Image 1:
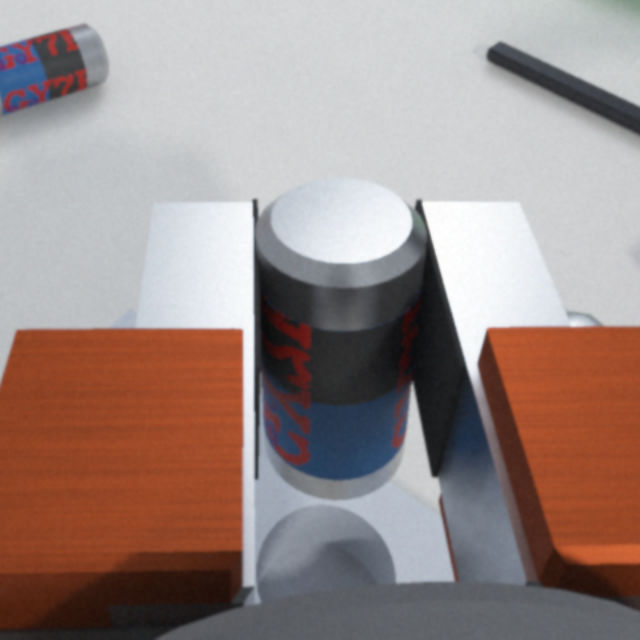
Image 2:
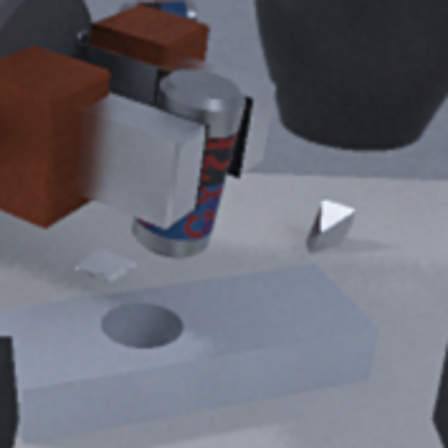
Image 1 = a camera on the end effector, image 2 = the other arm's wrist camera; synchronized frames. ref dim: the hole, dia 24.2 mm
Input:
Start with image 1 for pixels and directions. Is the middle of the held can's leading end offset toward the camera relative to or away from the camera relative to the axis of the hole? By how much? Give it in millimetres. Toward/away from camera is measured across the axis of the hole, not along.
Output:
6.8 mm away

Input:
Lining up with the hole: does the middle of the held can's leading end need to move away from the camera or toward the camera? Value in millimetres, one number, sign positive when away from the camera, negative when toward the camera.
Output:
-6.8
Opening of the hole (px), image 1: [325, 573]

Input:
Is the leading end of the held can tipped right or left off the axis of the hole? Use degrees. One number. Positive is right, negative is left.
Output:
+4

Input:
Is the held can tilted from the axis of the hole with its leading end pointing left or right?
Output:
Right
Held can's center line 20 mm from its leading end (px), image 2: [184, 174]
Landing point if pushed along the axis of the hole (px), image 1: [321, 532]
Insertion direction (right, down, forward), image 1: [-0.02, 0.76, 0.65]

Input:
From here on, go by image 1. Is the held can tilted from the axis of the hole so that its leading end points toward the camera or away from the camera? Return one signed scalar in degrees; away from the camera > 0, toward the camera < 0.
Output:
-7

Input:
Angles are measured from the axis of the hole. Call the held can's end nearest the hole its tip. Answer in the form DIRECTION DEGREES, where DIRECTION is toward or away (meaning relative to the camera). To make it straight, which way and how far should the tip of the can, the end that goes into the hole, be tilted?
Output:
away 7
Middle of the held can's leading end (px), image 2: [169, 240]
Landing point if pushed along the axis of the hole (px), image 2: [163, 332]
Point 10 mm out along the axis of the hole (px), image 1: [329, 548]
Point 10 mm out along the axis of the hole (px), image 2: [143, 295]

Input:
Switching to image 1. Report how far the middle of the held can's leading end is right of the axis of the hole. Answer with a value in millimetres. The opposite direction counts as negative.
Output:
-1.8
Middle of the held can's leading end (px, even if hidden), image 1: [333, 445]
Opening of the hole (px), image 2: [142, 325]
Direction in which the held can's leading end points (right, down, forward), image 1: [0.02, 0.84, 0.54]

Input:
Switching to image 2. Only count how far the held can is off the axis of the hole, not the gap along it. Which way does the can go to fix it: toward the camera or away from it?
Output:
Away from the camera, 3.4 mm.

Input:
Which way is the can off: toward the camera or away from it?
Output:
Toward the camera, 3.4 mm.
